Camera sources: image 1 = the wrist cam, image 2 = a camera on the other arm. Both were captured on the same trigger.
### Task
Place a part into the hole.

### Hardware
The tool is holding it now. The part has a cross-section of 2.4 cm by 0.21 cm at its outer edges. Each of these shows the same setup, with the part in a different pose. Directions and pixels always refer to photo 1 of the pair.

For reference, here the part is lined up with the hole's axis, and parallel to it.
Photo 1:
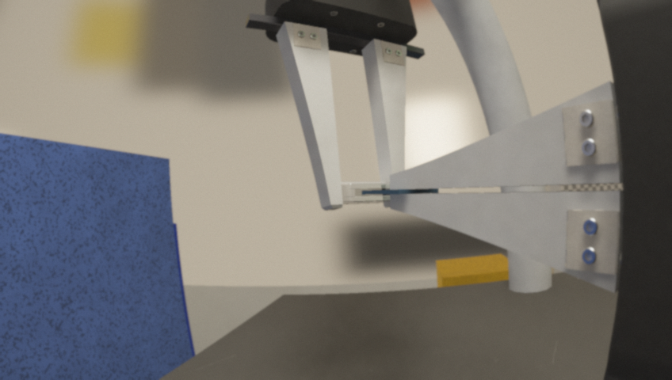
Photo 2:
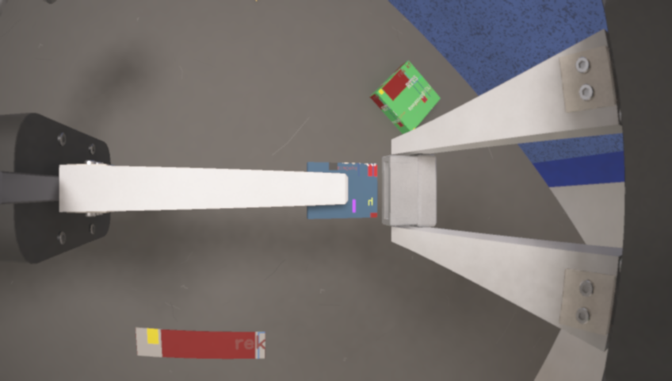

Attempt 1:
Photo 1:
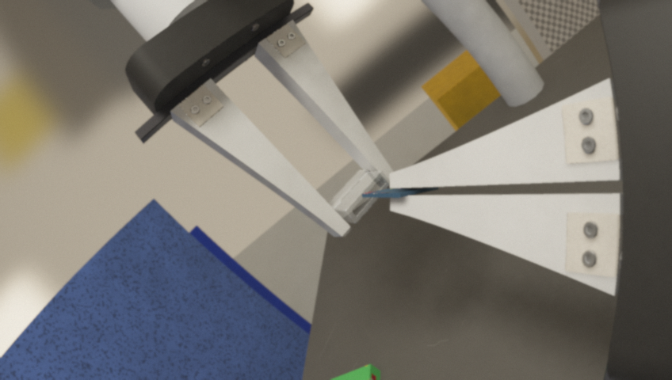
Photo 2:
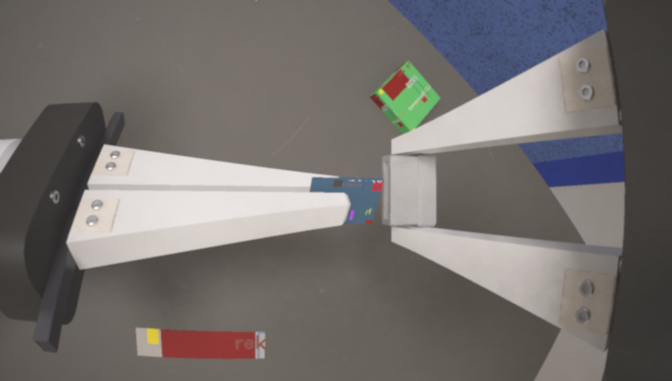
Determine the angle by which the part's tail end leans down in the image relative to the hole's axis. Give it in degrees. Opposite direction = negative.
0

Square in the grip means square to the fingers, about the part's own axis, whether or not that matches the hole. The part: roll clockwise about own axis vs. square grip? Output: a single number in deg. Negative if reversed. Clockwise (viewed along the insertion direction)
-8

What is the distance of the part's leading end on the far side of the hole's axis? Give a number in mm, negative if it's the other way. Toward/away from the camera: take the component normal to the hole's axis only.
4.7

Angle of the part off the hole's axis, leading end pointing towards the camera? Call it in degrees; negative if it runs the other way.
0
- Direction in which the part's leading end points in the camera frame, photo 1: [-0.46, 0.02, 0.89]

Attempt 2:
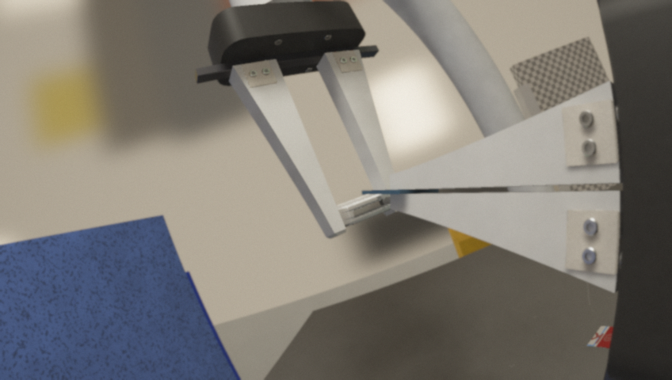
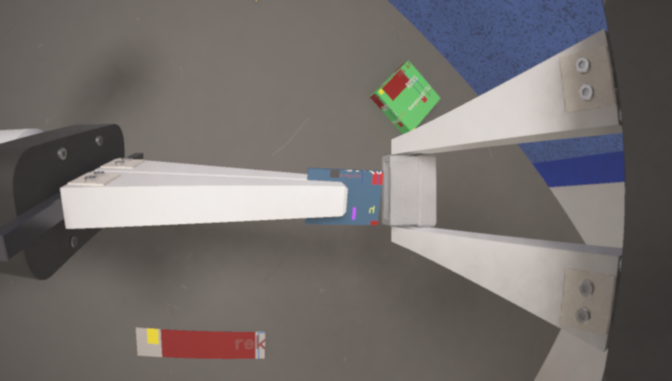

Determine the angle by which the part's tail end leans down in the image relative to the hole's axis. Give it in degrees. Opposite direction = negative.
7

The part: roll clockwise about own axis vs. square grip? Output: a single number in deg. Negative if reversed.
0

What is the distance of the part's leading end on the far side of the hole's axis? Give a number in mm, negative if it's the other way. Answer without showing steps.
2.6
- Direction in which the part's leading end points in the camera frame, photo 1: [-0.46, 0.02, 0.89]

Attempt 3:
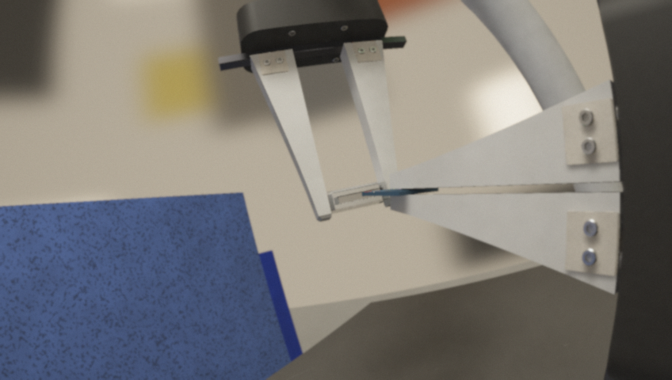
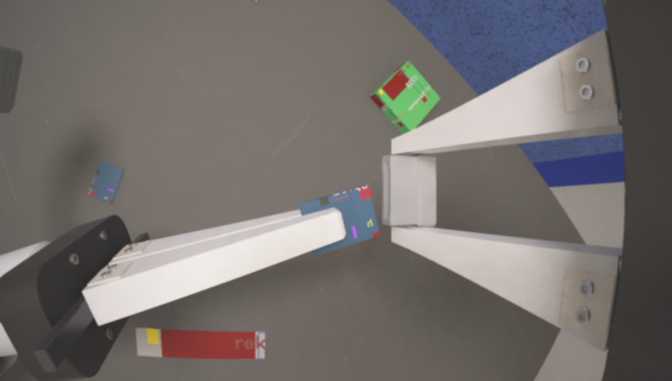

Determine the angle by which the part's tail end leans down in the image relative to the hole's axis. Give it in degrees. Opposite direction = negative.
9

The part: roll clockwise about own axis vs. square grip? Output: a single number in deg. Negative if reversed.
-4

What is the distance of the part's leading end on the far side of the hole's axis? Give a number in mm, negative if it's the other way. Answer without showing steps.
8.9

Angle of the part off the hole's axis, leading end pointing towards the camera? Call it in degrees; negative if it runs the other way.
15
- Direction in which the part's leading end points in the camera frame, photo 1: [-0.46, 0.02, 0.89]

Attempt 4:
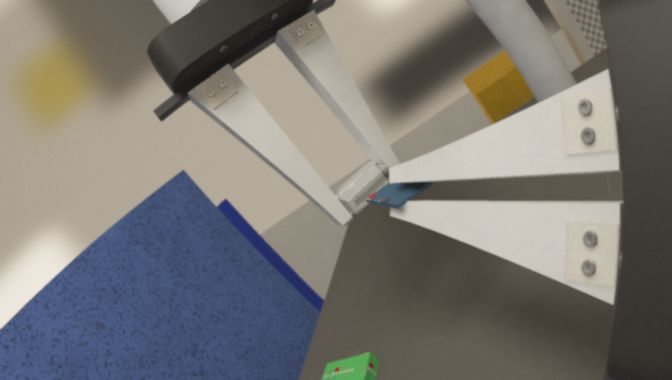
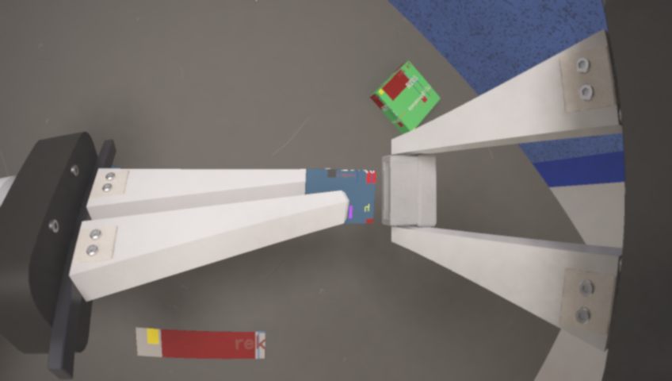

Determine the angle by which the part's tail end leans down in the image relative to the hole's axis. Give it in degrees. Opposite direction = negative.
0

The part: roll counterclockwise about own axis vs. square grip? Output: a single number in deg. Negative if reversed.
30

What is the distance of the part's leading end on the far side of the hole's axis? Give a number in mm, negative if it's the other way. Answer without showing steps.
3.3

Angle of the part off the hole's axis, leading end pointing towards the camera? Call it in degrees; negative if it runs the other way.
0
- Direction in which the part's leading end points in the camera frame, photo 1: [-0.36, -0.06, 0.93]

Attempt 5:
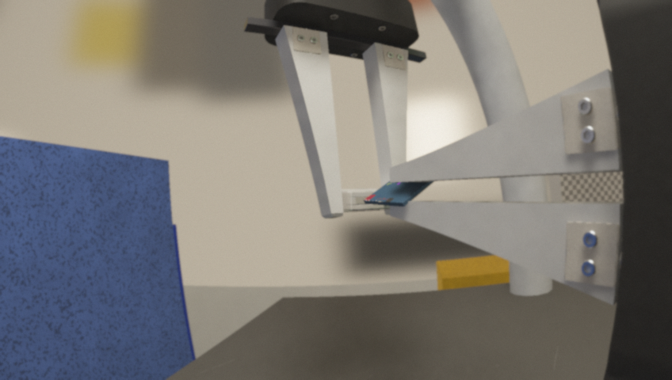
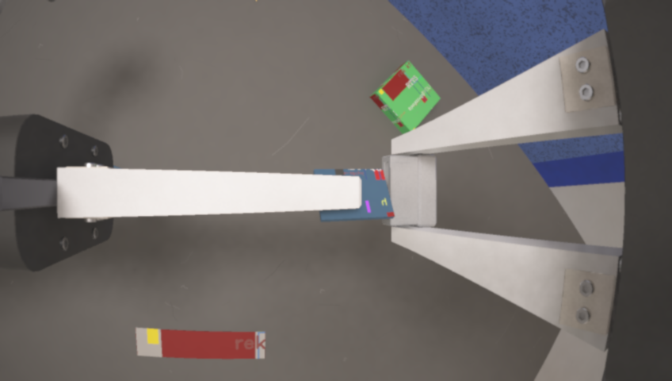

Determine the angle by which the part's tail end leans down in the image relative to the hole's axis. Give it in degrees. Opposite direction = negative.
2

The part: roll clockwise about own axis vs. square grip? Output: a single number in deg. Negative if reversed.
-31

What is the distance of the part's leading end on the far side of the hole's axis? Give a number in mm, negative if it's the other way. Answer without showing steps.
1.0

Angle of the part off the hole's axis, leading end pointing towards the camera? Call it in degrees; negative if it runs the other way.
1
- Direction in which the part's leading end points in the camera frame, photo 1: [-0.48, -0.01, 0.88]
